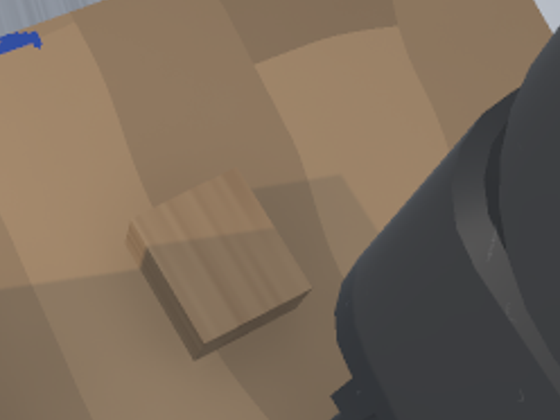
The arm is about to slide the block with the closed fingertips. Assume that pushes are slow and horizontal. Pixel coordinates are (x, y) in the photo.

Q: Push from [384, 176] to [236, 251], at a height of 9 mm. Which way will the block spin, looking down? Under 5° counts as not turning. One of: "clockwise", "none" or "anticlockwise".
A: none
